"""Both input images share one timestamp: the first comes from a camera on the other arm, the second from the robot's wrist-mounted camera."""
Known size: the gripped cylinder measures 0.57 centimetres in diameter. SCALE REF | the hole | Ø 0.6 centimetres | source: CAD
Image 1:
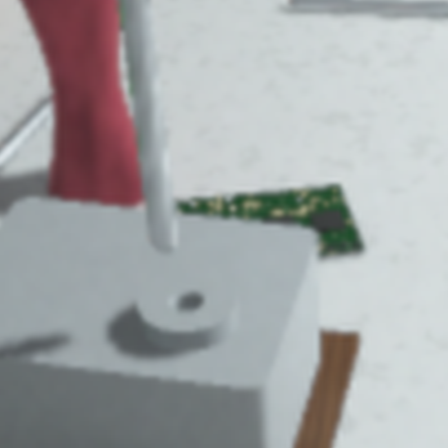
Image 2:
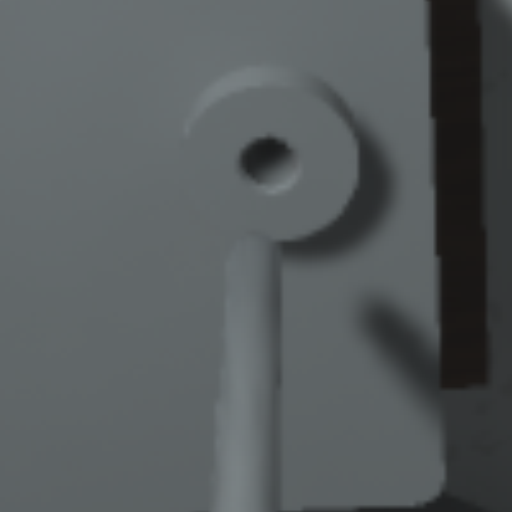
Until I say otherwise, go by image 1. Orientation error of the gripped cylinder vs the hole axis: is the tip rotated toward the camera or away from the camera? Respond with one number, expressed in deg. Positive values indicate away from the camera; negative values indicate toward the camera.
0.0
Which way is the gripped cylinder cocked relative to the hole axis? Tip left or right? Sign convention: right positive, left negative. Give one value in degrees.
0.0
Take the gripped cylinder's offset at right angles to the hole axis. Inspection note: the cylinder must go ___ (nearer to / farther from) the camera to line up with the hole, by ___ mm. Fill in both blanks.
Nearer to, 2.8 mm
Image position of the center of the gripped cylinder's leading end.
(165, 251)
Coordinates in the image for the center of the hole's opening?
(187, 301)
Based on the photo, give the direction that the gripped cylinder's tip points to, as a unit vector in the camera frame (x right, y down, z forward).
[-0.02, 0.71, 0.71]
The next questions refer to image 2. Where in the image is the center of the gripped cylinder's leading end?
(256, 246)
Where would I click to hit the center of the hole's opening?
(270, 165)
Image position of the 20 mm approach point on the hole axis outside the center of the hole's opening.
(266, 263)
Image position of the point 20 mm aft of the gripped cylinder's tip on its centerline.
(251, 358)
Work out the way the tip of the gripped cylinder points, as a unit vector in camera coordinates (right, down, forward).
[0.01, -0.36, 0.93]
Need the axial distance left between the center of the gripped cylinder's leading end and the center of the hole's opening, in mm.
10.4
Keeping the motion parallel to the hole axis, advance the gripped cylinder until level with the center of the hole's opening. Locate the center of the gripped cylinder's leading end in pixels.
(258, 196)
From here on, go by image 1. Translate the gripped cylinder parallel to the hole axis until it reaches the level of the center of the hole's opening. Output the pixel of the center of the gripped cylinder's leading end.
(170, 294)
